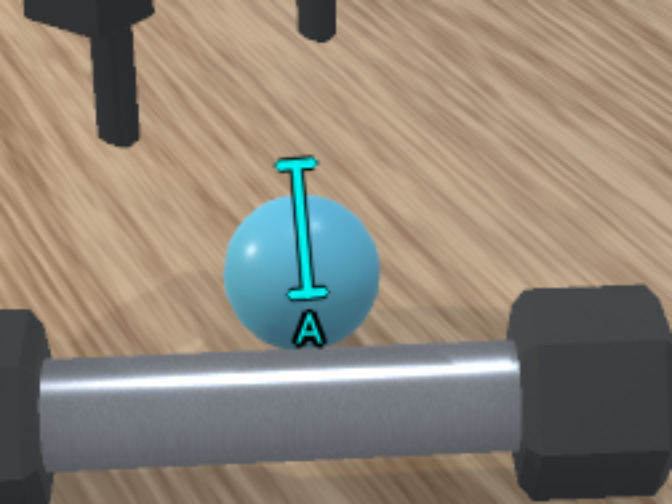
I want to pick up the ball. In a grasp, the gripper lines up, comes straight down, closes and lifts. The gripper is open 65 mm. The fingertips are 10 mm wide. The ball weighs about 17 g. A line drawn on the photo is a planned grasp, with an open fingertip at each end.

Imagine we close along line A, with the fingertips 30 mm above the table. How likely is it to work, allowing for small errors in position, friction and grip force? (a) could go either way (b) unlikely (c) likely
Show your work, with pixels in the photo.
Open fingertips: (296, 164) and (307, 293)
Way in: clear.
The fingers overlap it by 8 mm from their tips.
They meet a corner or a slope.
That's too steep for friction to hold.
Answer: b
